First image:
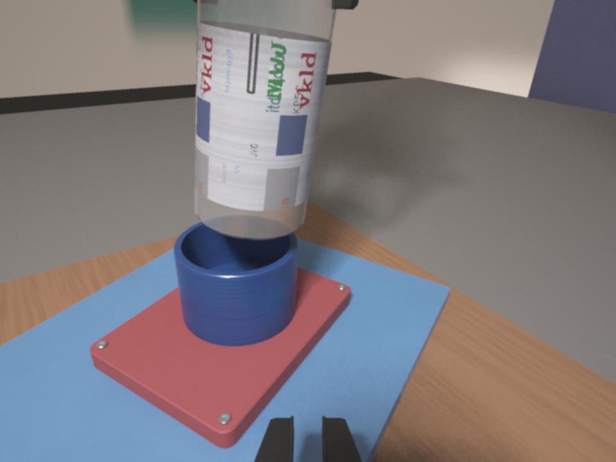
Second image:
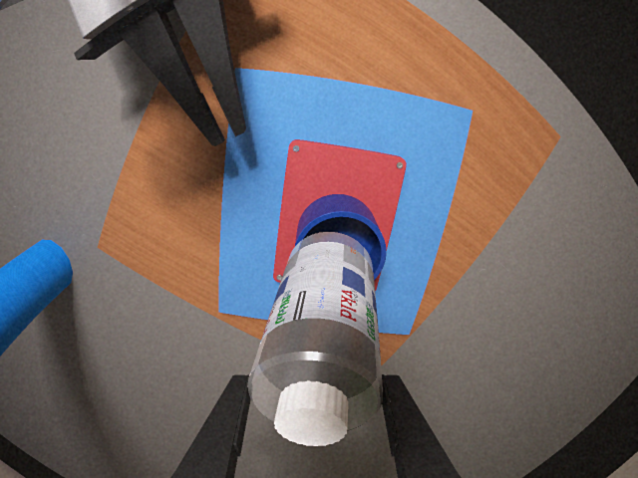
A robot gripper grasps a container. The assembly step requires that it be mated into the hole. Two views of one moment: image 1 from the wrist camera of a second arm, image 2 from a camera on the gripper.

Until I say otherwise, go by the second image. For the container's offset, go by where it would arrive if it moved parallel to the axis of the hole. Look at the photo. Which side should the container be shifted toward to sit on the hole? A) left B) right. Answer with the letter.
B
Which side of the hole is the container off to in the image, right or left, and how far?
Left, 7.6 mm
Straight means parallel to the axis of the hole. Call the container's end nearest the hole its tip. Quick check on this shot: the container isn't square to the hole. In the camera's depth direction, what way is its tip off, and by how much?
Toward the camera, 2°
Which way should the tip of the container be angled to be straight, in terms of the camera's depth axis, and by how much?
Away from the camera, 2°
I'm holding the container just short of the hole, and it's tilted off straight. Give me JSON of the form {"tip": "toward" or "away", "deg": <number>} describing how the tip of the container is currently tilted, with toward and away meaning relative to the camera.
{"tip": "toward", "deg": 2}
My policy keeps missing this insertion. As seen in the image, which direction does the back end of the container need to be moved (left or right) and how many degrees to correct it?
Right, 6 degrees
